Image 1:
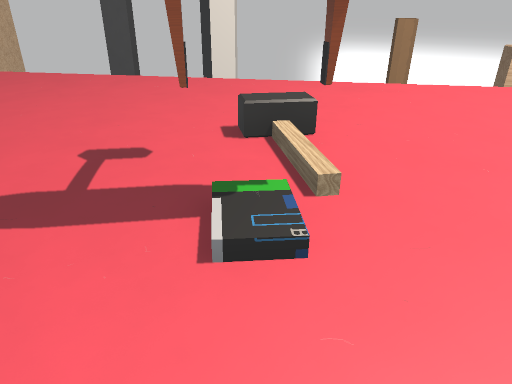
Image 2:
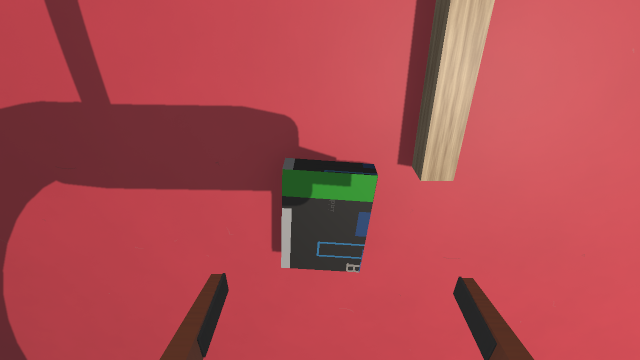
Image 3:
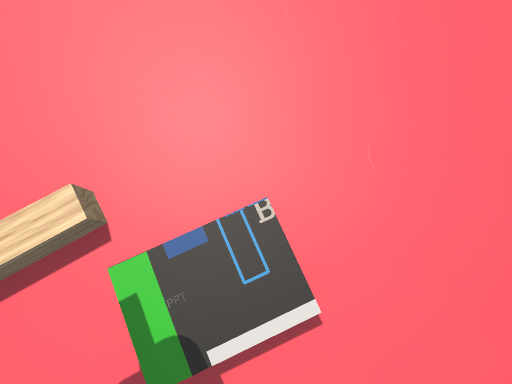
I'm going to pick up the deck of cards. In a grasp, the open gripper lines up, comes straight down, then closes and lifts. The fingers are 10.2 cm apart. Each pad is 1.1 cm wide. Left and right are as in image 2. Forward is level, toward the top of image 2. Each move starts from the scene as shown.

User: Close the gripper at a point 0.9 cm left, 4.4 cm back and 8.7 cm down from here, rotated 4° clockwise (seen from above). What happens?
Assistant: It's held firmly, and lifts cleanly.

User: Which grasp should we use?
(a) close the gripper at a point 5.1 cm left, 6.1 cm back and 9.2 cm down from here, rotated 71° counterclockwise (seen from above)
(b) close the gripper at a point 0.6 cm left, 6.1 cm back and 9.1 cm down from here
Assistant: (b)

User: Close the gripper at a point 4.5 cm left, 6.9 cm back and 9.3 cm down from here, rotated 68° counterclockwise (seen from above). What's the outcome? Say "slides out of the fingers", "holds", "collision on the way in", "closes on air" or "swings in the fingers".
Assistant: collision on the way in

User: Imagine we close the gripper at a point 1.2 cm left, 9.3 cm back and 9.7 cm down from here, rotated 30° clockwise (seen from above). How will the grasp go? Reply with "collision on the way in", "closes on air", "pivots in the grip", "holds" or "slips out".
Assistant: slips out

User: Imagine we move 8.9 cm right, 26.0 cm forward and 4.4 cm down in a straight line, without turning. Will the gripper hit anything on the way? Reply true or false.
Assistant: false

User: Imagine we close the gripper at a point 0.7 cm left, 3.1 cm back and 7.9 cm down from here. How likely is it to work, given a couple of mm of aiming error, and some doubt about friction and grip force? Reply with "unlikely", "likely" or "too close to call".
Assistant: unlikely

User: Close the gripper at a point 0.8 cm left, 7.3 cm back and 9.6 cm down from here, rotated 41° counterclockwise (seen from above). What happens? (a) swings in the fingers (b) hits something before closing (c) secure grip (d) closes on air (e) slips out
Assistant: e

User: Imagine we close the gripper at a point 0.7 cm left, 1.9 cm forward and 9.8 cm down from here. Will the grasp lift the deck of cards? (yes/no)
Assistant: no

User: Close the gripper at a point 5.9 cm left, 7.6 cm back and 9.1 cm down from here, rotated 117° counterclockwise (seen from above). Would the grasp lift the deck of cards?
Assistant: No.

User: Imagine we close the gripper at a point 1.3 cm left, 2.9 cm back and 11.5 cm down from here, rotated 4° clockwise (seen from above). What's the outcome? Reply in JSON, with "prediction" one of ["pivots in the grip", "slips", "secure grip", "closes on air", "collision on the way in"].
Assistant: {"prediction": "collision on the way in"}
